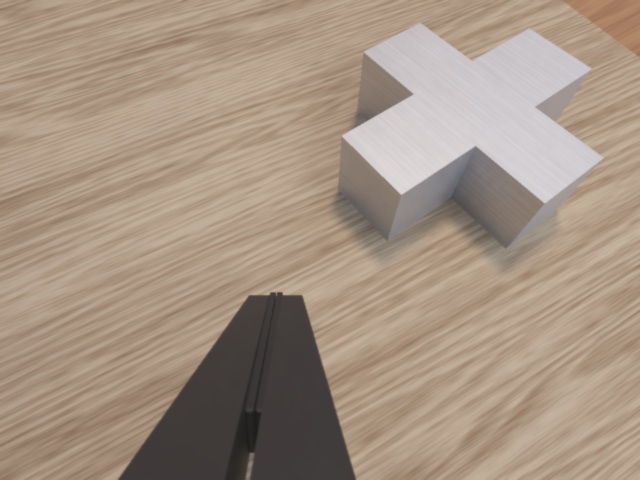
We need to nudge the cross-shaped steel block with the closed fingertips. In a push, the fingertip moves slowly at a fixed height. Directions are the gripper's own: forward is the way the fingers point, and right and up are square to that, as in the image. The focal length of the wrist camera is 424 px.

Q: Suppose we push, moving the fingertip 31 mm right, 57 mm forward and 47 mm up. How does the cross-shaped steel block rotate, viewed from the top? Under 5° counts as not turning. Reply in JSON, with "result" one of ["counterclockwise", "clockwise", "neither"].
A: {"result": "clockwise"}

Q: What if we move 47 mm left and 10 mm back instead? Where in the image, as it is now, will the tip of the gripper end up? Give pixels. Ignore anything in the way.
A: (62, 331)

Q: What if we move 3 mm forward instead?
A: (278, 301)

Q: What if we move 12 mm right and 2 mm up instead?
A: (327, 301)

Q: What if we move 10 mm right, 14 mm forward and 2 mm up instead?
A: (317, 276)
